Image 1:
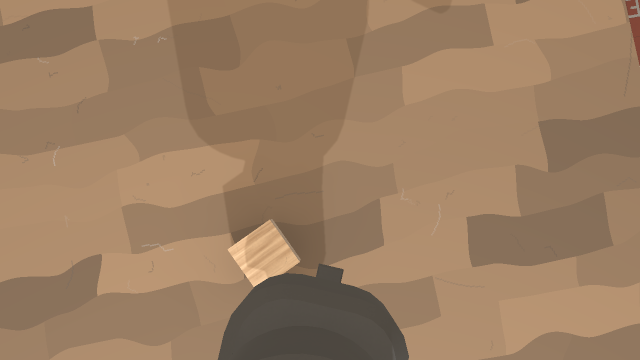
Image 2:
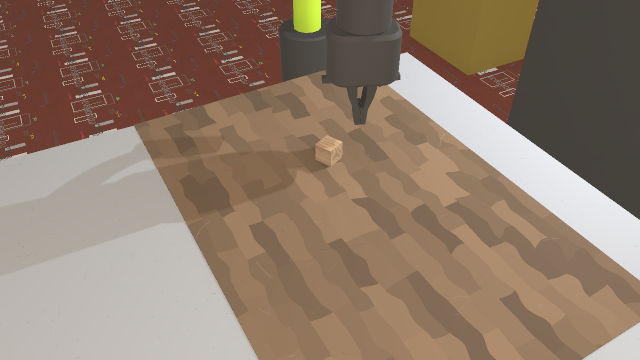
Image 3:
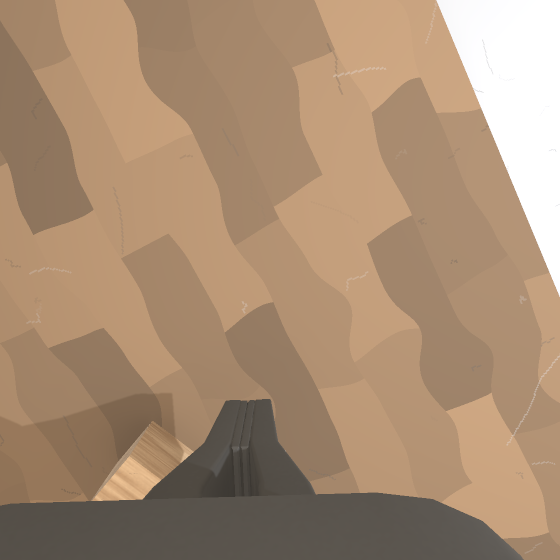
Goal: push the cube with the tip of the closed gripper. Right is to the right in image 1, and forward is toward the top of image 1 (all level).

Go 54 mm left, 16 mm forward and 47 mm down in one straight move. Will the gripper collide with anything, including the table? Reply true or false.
true
